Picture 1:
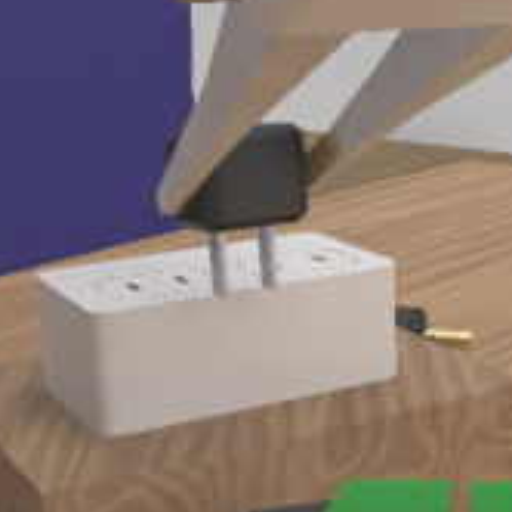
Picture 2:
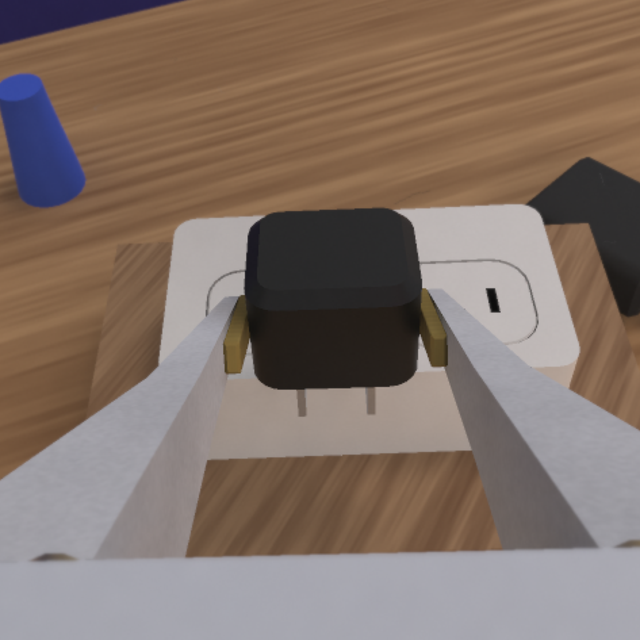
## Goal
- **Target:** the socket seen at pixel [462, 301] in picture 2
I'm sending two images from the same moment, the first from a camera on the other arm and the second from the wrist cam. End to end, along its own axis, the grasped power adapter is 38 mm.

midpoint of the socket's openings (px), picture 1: (296, 261)
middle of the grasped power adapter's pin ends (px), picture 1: (246, 292)
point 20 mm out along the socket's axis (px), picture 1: (294, 185)
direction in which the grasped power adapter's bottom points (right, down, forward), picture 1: [0.05, 0.99, 0.16]
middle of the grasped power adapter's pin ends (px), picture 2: (336, 403)
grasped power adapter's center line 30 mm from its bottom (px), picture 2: (332, 285)
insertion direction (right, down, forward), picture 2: [0.06, 0.68, 0.73]
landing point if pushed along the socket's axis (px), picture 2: (336, 408)
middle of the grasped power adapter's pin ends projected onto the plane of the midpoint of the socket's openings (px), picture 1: (246, 299)
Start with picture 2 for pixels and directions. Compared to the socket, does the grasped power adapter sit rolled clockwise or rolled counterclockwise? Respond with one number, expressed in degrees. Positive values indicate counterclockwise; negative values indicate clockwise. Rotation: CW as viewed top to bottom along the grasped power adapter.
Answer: -1
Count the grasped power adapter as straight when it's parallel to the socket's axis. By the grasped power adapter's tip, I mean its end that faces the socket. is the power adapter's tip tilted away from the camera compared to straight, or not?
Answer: no
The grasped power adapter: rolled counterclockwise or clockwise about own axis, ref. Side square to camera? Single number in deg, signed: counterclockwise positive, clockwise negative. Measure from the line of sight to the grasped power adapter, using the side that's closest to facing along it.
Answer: 0
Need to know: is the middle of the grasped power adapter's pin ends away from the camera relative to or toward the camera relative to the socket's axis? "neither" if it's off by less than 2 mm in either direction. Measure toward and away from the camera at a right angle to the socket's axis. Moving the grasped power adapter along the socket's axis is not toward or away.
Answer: toward
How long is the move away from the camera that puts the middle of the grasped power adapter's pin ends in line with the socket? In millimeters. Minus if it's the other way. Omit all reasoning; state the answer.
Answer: 29
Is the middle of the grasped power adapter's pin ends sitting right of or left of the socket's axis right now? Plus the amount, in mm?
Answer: left, 23 mm
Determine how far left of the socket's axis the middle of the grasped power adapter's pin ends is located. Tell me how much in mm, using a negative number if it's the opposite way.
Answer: 23
